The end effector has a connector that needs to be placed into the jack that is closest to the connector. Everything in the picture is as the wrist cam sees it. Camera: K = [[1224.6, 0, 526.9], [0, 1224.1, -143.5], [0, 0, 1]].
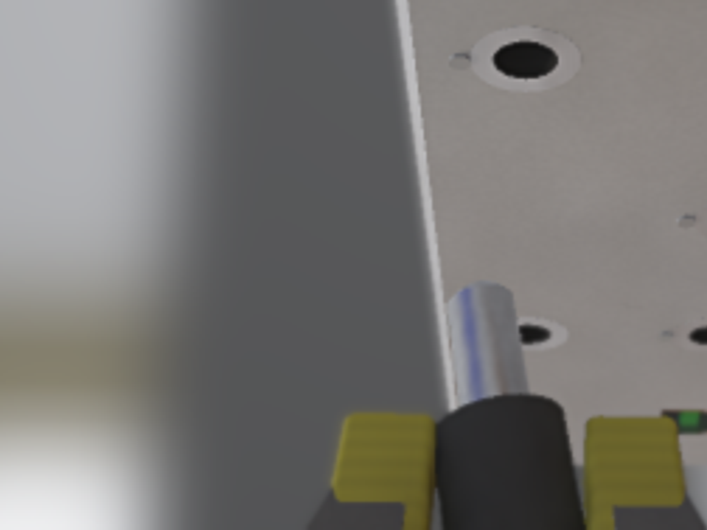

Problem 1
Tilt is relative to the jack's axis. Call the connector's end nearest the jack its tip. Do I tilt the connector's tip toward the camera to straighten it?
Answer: Yes.
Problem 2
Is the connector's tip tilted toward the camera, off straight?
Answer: No.
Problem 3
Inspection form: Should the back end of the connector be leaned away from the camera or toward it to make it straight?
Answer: The back end should be leaned 4° away from the camera.
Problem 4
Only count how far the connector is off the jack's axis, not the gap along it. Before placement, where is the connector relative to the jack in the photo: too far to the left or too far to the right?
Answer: It's too far to the left.
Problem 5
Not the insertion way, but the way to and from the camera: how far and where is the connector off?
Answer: 8.7 mm too far from the camera
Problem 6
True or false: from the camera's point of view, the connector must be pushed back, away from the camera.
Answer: False
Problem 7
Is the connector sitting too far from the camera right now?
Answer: Yes
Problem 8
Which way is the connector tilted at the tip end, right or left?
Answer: Left
